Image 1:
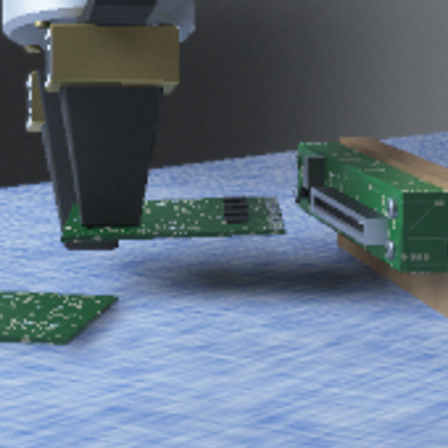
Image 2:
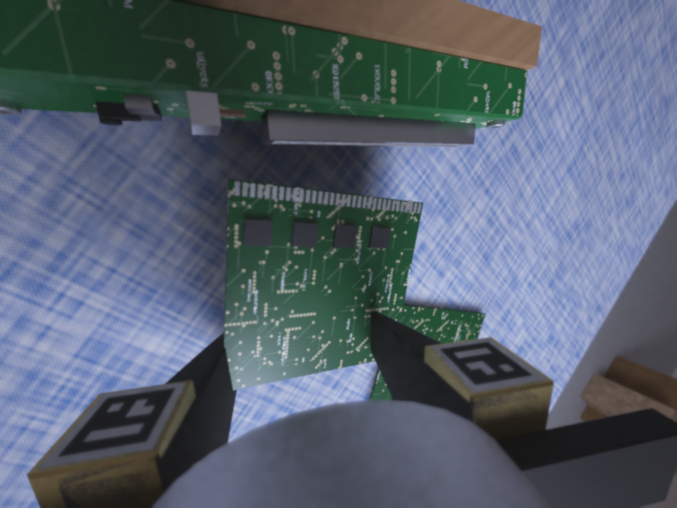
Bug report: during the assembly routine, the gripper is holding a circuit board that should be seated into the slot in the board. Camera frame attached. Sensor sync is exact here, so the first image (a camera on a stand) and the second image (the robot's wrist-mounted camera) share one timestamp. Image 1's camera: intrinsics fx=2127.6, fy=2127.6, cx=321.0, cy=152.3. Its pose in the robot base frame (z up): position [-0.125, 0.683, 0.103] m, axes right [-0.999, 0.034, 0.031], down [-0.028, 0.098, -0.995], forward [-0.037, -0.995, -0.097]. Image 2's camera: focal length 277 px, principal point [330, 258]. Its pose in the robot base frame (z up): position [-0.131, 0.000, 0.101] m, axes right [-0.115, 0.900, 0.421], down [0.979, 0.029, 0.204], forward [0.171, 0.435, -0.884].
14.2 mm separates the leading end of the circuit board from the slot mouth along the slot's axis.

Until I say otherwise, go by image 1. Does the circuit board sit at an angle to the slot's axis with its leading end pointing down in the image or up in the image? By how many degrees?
Up, 2°
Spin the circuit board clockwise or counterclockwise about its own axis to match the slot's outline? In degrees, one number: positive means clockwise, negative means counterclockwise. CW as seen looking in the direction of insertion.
-1
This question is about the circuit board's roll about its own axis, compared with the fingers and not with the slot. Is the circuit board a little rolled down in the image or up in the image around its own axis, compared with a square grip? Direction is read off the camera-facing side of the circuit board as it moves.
Down
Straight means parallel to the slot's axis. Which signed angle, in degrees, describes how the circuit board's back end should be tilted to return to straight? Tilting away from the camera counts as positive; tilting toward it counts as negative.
-9°
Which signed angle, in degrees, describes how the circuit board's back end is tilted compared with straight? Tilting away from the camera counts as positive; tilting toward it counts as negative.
+9°
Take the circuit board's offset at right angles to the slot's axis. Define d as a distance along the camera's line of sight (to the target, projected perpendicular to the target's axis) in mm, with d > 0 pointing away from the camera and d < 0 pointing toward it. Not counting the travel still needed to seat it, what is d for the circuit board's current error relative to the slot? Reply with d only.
14.1
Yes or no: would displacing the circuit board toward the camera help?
Yes
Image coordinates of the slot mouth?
[336, 214]
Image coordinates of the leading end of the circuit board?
[280, 214]
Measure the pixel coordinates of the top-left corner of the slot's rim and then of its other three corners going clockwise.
[313, 196], [362, 225], [362, 234], [313, 204]
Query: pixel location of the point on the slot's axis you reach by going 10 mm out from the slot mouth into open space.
[303, 214]
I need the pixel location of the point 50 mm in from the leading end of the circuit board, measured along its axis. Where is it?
[116, 219]
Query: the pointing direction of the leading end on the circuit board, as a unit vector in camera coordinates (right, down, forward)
[1.00, -0.03, 0.06]
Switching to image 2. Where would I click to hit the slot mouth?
[382, 144]
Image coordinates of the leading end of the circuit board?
[342, 192]
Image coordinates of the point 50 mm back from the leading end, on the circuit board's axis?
[324, 335]
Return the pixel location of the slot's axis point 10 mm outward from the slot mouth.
[382, 177]
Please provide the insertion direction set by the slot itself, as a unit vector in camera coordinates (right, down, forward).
[-0.05, -0.97, -0.25]
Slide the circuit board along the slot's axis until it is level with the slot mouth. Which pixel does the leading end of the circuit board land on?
[340, 144]
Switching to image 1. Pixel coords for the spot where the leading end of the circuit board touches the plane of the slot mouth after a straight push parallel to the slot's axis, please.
[326, 214]
